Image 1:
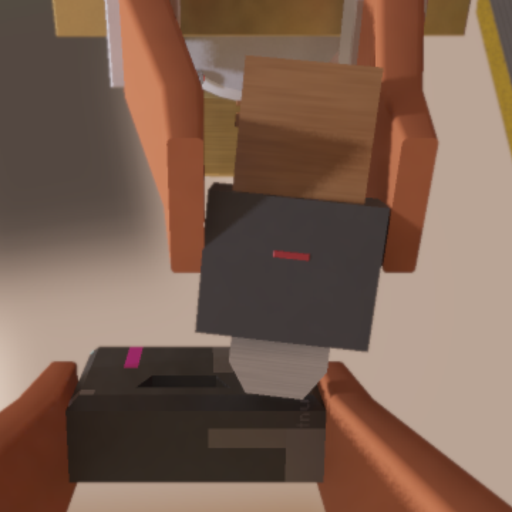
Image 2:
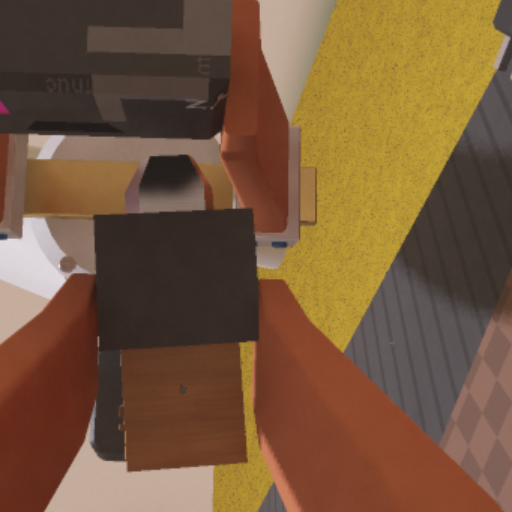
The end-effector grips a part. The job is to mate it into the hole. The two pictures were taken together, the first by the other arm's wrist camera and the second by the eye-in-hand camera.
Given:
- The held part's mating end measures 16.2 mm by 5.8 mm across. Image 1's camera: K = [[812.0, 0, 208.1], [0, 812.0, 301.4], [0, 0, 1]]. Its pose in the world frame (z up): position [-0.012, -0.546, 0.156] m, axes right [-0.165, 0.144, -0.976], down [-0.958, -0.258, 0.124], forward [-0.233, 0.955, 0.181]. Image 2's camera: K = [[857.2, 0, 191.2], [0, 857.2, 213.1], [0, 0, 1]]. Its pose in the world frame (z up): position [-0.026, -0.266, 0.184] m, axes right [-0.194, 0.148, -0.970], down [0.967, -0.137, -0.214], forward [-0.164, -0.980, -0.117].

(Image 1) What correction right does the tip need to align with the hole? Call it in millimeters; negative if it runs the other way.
-16
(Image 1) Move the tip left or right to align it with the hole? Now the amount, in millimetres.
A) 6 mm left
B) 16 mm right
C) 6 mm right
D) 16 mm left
D
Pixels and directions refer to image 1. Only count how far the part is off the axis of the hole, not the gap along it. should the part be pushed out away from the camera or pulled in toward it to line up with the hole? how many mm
pushed out away from the camera, 11 mm
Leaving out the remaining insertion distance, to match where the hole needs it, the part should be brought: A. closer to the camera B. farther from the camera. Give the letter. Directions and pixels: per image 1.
B
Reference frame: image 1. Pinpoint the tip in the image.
(274, 392)
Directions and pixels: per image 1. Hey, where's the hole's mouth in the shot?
(183, 381)
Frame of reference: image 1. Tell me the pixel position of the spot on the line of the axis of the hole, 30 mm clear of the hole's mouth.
(182, 219)
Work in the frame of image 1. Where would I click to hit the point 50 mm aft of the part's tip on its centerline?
(310, 88)
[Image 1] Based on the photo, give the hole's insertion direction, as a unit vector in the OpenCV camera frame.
[0.00, 0.97, 0.26]
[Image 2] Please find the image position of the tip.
(168, 157)
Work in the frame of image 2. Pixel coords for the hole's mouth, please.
(73, 126)
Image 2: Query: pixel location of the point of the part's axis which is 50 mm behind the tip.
(184, 440)
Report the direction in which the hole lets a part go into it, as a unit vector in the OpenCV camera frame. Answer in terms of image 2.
[0.03, -0.99, 0.14]
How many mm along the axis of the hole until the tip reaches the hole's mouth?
2 mm
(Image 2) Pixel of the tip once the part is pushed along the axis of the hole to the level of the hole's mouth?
(168, 144)
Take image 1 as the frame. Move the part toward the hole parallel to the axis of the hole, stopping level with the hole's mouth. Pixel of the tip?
(273, 405)
